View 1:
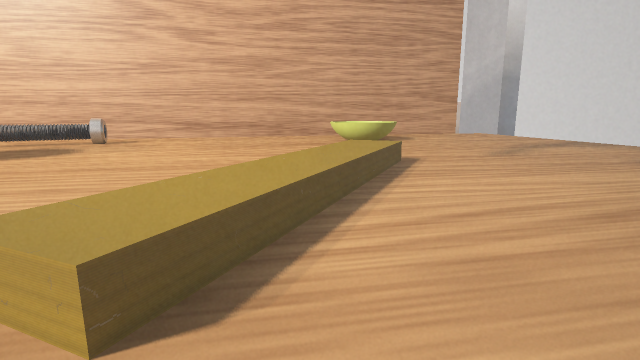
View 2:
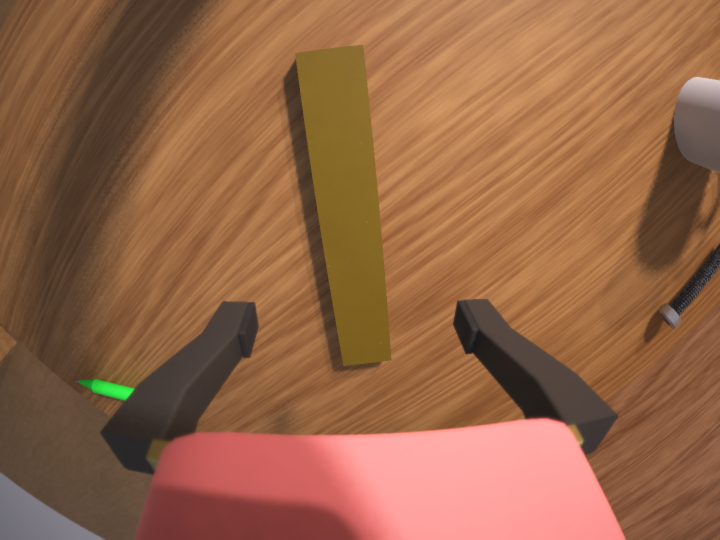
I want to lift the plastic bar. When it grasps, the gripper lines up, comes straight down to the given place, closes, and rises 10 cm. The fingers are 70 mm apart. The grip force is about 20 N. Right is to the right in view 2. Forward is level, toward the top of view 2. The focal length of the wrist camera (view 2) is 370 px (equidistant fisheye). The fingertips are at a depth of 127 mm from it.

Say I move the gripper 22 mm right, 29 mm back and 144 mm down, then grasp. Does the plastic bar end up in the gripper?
No

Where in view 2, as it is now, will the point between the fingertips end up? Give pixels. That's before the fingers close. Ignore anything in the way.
[378, 233]

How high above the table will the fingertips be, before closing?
3 mm
